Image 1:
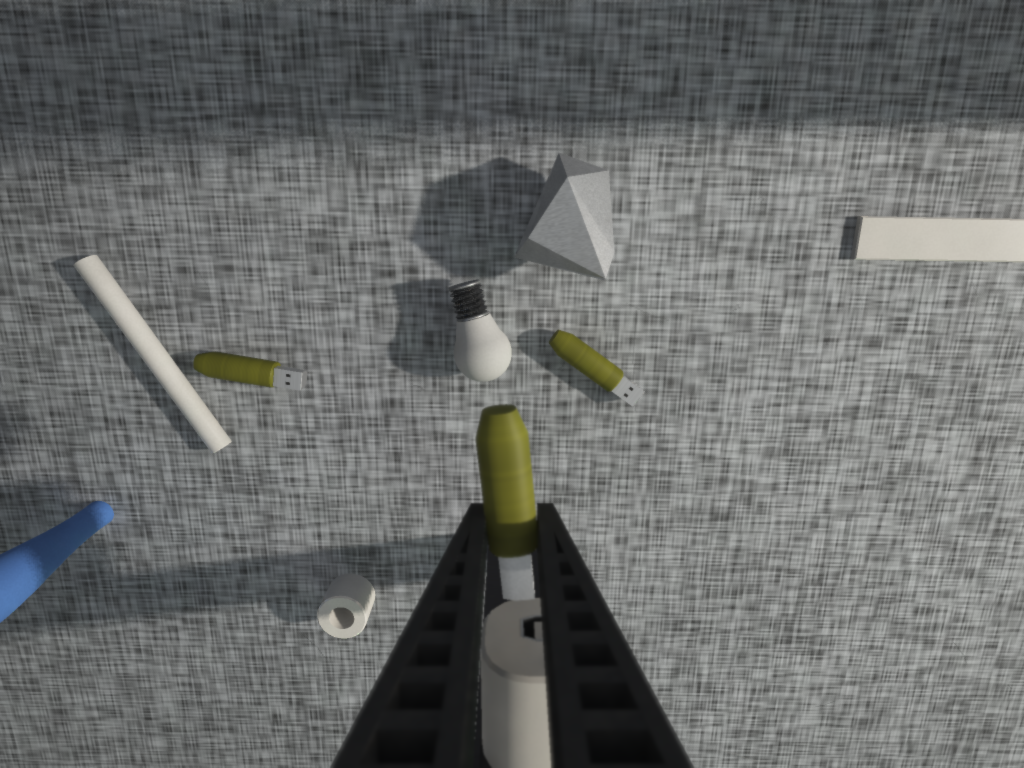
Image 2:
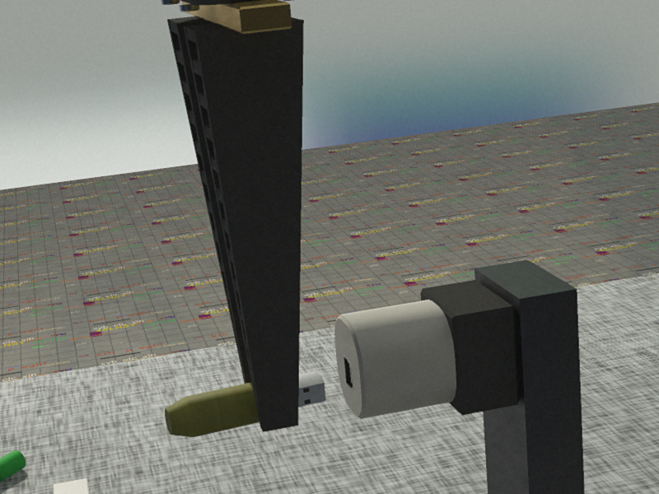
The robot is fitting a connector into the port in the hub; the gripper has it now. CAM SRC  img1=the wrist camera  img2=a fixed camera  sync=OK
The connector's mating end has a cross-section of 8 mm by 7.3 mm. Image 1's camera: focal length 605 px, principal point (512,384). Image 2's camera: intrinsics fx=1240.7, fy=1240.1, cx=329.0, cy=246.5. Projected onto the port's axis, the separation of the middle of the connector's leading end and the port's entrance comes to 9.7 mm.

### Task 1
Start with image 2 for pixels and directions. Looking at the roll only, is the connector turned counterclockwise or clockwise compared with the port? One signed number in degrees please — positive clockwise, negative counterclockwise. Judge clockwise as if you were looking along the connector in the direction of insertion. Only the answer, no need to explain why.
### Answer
0
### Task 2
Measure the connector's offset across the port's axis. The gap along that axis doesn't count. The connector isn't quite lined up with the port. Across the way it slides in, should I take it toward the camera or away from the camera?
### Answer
away
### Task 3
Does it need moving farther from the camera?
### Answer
Yes.
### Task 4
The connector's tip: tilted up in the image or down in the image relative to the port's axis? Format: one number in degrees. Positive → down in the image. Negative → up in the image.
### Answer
-2
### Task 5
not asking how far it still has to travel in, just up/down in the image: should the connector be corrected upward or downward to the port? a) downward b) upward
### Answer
b
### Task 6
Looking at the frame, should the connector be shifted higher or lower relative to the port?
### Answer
Higher
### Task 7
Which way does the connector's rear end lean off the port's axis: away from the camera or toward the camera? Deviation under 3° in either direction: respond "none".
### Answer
Toward
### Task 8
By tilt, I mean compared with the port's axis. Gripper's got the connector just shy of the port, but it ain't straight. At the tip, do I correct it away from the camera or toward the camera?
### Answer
Toward
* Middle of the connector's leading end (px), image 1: (518,590)
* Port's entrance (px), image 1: (539,627)
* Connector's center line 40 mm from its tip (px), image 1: (501,432)
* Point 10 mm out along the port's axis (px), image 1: (540,591)
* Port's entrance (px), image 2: (348,373)
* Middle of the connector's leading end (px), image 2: (321,387)
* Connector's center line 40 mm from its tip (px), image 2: (186,417)
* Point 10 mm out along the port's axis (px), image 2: (315,379)
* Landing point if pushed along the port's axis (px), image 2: (353,381)
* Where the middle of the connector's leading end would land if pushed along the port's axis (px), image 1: (518,625)
